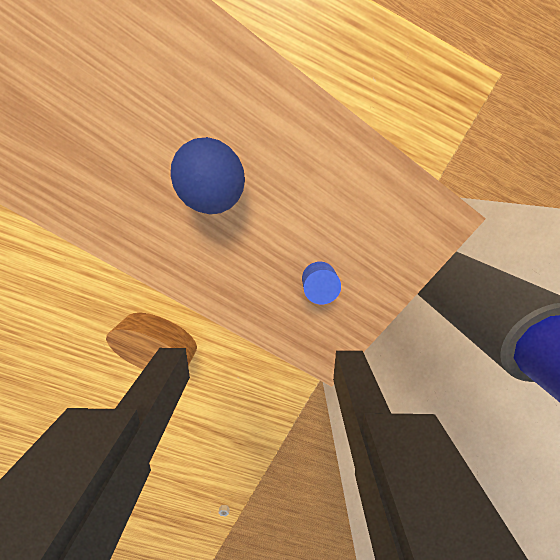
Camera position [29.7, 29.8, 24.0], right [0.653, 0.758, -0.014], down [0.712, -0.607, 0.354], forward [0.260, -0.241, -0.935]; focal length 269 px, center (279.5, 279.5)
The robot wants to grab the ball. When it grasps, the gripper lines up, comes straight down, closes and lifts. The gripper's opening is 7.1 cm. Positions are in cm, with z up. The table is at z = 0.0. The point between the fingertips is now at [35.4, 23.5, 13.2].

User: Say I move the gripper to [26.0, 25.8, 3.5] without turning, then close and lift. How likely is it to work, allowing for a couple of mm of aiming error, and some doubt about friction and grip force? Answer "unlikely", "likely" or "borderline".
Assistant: borderline

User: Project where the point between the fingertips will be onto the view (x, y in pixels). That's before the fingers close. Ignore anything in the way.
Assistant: [206, 175]
